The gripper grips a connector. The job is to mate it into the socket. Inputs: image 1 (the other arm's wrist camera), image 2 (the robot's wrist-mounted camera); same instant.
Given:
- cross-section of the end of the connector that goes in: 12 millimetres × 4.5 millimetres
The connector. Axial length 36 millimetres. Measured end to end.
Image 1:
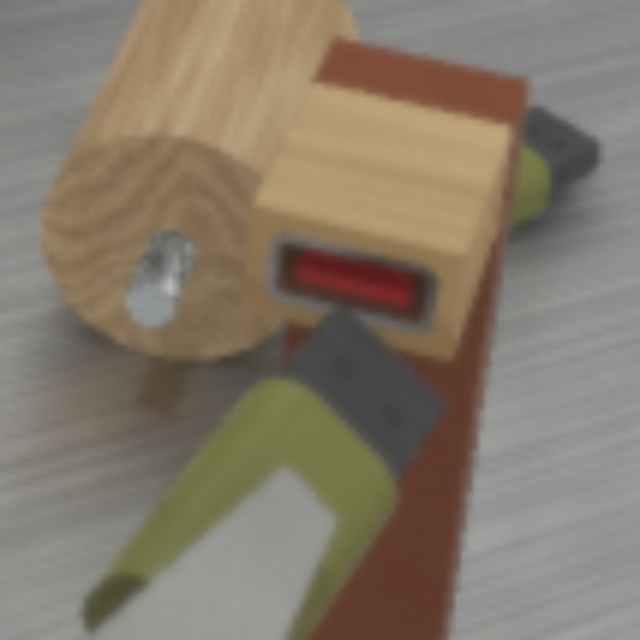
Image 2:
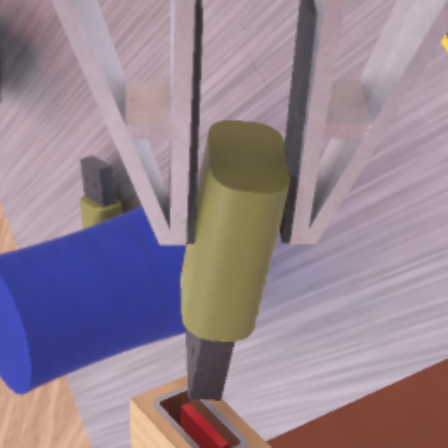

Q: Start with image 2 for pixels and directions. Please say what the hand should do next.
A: Tilt the connector's back end 7° left and 8° away from the camera, pivoting on its tip. Turn it 31° counterclockwise, as seen from its back end. Move the connector 5.4 mm towards the camera. Then push it straight in.
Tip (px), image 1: (382, 365)
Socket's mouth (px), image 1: (351, 283)
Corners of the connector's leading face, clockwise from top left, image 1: (314, 326), (344, 299), (451, 404), (420, 430)
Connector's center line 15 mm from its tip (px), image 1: (300, 476)
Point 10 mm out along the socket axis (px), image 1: (320, 356)
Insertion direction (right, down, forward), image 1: [0.27, -0.37, 0.89]
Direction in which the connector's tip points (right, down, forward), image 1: [0.45, -0.34, 0.83]
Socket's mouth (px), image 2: (199, 422)
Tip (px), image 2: (202, 367)
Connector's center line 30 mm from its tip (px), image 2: (239, 195)
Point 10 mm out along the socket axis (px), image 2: (200, 363)
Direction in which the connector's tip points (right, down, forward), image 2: [-0.11, 0.78, 0.62]
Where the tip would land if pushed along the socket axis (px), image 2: (202, 396)
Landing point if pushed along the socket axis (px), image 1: (396, 327)
